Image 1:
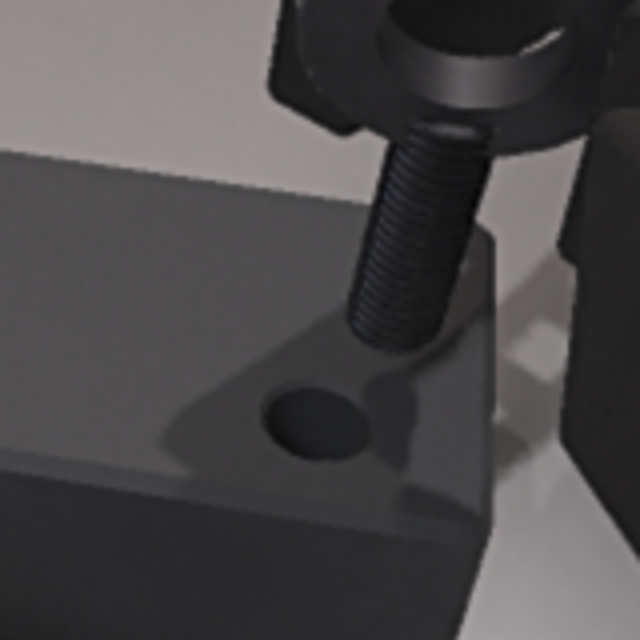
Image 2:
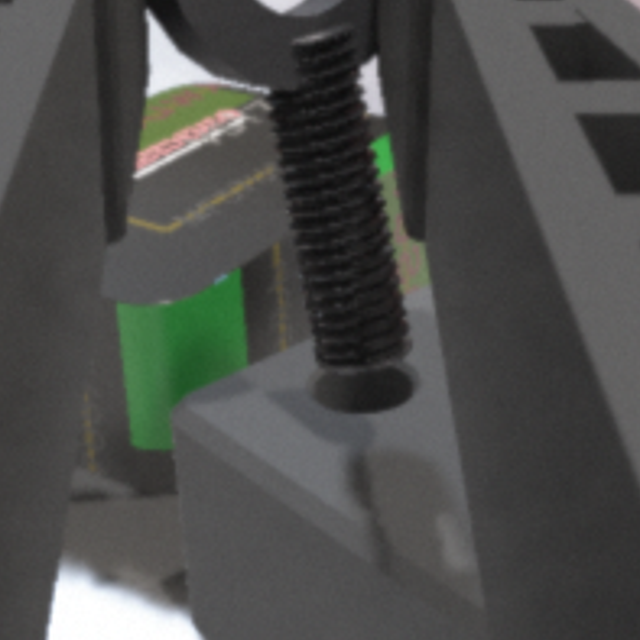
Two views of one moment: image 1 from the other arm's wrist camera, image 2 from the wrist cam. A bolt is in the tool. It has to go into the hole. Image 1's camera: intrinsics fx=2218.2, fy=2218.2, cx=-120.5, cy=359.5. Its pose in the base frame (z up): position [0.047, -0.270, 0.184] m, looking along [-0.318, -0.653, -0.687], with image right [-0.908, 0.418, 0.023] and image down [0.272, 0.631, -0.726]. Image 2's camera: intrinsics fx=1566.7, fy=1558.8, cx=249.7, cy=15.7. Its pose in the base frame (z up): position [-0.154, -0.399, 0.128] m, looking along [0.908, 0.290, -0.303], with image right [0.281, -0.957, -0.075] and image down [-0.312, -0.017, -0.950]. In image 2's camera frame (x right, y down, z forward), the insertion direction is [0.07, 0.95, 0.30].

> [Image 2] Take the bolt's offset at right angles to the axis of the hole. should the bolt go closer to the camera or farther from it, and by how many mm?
farther from the camera, 7.4 mm
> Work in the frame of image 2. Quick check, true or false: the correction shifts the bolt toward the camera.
False
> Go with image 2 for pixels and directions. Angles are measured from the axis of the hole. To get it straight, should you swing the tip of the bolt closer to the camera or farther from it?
farther
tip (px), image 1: (393, 318)
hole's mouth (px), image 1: (318, 420)
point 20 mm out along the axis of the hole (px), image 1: (361, 231)
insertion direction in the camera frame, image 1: [-0.02, 0.73, 0.69]
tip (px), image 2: (364, 355)
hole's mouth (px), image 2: (363, 382)
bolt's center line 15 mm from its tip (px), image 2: (329, 173)
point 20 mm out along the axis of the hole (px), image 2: (350, 165)
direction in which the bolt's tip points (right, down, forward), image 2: [0.19, 0.97, 0.15]
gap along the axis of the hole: 6.9 mm
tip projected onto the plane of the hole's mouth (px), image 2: (369, 431)
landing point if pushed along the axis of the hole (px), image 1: (377, 379)
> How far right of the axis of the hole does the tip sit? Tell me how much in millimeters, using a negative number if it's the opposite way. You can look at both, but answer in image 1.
3.9
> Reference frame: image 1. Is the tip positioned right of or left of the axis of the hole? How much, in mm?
right, 3.9 mm
